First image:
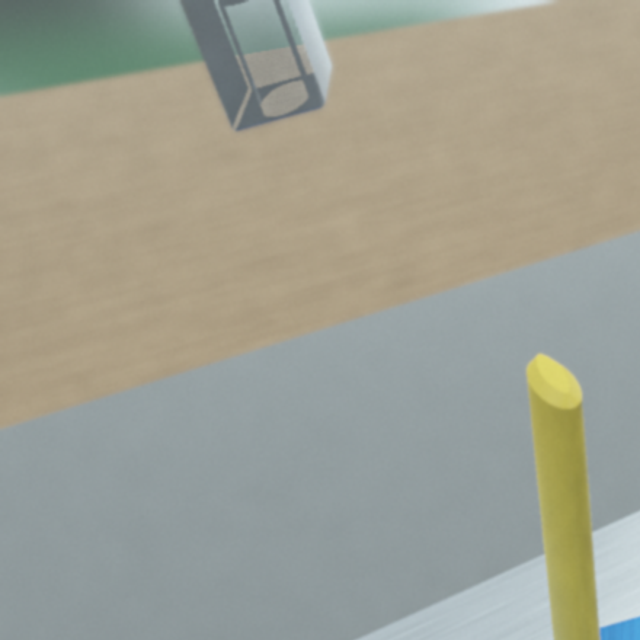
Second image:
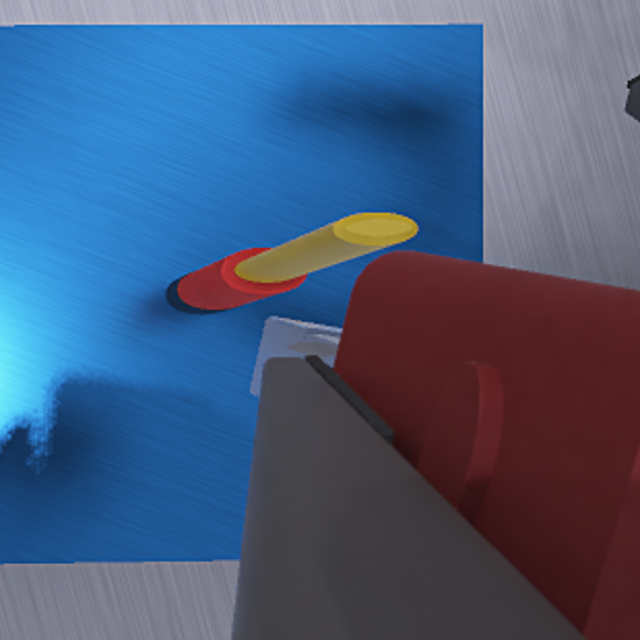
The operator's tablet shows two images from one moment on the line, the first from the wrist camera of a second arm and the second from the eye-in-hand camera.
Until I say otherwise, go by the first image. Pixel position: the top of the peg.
(552, 372)

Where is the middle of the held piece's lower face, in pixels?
(285, 98)

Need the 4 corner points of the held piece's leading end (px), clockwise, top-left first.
(250, 89), (333, 66), (326, 107), (231, 133)

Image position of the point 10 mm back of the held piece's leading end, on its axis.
(251, 6)

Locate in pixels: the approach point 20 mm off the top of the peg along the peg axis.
(537, 200)

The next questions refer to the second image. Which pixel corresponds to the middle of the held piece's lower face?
(326, 366)

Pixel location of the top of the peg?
(379, 227)

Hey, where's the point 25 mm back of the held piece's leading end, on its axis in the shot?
(419, 400)

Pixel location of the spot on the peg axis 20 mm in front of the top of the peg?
(444, 202)

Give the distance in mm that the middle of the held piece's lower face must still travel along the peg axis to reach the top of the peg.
29 mm

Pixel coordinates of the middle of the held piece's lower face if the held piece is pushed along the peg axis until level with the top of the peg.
(250, 374)

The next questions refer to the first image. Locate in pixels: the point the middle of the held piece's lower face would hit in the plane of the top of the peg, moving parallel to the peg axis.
(330, 341)

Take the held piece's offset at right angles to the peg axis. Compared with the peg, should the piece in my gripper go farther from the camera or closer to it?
It should go closer to the camera.

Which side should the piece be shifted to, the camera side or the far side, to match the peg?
The camera side, 16 mm.

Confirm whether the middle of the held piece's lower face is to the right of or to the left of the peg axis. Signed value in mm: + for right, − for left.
-25

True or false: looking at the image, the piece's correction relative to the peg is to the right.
True

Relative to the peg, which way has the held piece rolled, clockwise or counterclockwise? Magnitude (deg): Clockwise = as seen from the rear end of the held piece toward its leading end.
10° clockwise

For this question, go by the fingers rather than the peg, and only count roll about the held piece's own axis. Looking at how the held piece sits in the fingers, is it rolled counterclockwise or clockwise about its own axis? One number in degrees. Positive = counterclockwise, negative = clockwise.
-11

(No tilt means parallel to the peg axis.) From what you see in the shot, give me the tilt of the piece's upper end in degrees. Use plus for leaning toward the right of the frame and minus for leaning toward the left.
-10°

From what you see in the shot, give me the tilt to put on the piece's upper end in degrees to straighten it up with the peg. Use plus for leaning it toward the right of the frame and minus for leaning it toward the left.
10°

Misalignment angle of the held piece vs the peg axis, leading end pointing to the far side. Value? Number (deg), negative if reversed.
1

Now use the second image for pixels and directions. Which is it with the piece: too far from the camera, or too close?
Too close to the camera, 24 mm.
